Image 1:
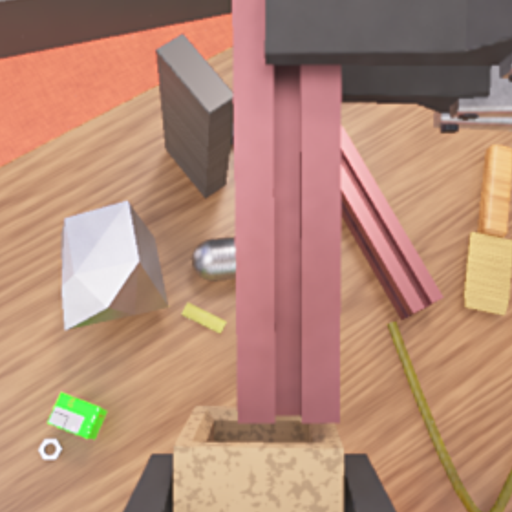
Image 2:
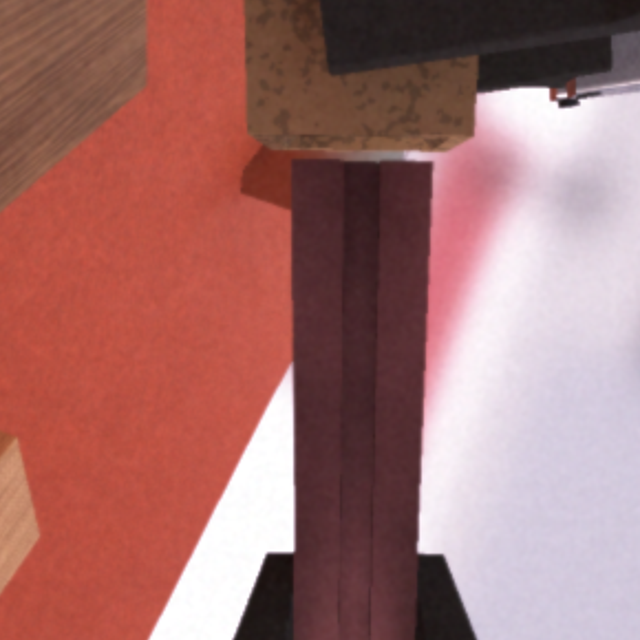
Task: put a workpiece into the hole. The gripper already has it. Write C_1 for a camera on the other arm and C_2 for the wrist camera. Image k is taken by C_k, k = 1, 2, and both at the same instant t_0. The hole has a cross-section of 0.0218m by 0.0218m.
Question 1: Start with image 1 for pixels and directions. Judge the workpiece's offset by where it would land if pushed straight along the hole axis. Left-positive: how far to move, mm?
5.8 mm

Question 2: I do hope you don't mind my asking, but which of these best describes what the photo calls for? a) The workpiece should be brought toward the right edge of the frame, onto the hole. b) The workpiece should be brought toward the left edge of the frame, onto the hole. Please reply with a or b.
b

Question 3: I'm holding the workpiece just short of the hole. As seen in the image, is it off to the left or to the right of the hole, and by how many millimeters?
To the right, 5.8 mm
